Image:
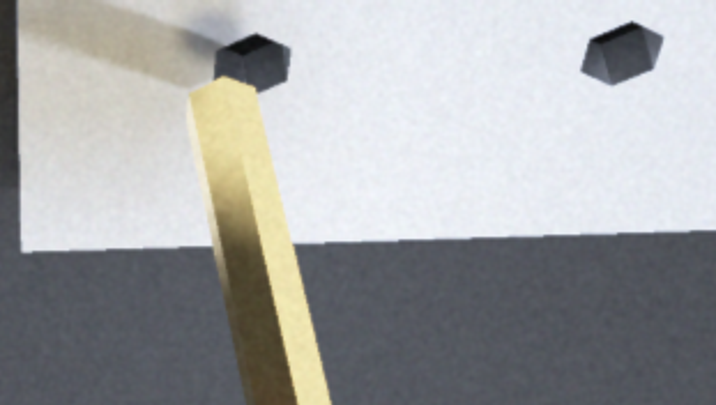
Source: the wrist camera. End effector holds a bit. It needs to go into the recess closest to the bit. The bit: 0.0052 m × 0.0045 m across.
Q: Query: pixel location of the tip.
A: [219, 101]

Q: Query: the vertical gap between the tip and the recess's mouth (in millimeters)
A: 3 mm

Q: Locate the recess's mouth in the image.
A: [252, 66]

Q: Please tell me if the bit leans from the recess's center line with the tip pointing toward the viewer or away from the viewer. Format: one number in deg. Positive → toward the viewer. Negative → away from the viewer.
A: 2

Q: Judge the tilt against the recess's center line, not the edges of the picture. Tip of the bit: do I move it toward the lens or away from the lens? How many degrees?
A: Away from the lens, 2°

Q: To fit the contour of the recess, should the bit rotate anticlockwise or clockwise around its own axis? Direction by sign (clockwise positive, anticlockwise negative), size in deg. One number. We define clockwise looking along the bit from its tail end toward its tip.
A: 0

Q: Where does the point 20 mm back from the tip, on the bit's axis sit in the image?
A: [271, 332]

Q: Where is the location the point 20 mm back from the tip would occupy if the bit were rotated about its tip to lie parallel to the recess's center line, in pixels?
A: [247, 328]

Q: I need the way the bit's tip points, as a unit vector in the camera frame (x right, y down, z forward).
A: [-0.10, -0.84, 0.54]

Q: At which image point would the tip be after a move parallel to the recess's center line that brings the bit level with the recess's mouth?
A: [215, 68]

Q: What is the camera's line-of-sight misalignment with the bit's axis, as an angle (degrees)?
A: 46°
